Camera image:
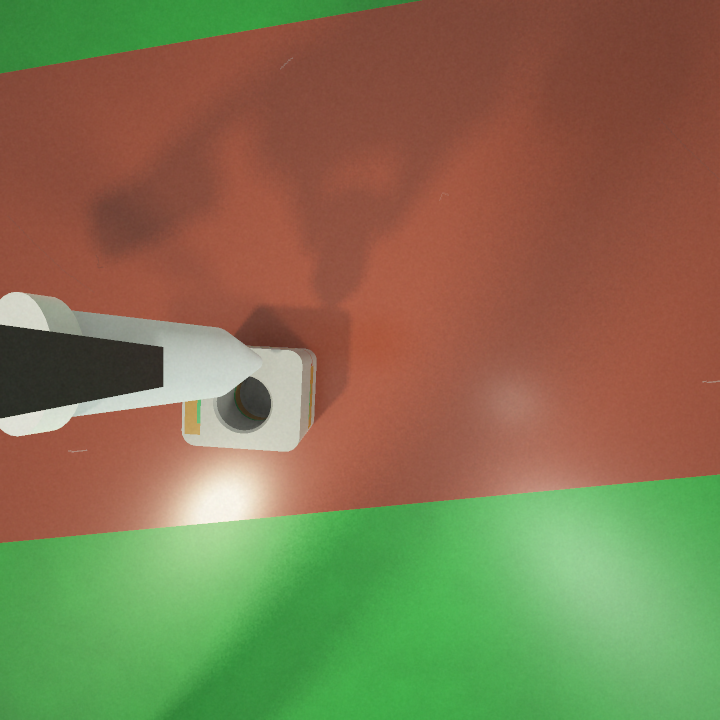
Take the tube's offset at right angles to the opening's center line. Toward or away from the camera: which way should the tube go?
Away from the camera
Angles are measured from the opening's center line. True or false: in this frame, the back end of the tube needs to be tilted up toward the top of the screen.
False
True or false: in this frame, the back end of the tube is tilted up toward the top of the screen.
True
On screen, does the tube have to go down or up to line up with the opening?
Down
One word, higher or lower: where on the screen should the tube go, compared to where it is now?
lower
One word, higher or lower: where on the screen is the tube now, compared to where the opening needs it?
higher
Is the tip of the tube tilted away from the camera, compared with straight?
No
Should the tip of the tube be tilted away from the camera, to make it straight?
Yes
